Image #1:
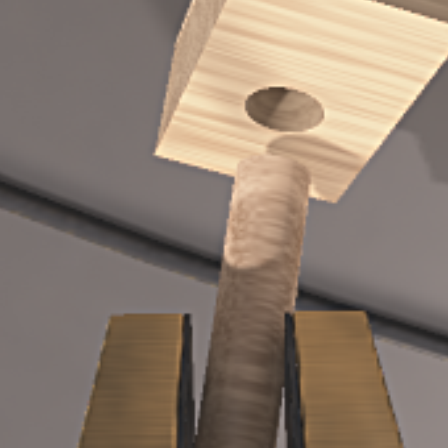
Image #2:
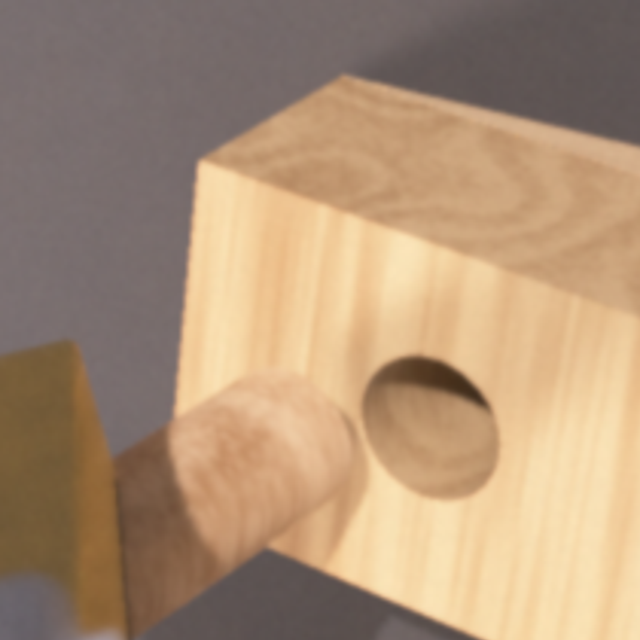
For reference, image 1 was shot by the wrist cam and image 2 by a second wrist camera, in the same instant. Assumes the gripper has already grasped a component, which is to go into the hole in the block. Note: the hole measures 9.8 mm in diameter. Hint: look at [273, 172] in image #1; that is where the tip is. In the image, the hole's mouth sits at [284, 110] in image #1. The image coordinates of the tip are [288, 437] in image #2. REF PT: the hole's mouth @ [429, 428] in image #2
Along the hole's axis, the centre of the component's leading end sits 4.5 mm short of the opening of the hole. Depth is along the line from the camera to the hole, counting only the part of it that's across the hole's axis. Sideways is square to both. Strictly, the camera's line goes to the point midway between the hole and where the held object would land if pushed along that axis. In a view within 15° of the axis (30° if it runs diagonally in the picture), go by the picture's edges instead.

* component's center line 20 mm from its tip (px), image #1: [252, 321]
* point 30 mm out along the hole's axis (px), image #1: [251, 334]
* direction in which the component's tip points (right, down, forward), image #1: [0.13, -0.93, 0.35]
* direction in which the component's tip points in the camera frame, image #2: [0.63, -0.40, 0.67]
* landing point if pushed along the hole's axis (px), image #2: [325, 409]
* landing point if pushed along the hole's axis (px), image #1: [278, 142]

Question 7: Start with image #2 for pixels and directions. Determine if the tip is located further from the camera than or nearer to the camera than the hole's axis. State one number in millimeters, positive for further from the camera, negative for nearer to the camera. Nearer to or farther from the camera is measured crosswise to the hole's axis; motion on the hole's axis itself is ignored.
5.7

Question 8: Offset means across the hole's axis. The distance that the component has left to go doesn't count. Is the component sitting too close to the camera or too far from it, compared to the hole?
Too far

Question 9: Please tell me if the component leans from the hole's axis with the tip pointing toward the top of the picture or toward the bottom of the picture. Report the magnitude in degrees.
2° down

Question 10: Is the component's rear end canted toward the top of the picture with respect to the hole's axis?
yes

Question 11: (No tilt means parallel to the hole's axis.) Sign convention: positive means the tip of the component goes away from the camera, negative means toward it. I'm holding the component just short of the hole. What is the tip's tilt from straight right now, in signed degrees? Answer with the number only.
-3

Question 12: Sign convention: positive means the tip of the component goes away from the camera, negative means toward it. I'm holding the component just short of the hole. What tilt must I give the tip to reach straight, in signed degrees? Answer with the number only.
3

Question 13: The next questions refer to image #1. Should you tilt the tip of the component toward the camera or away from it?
away
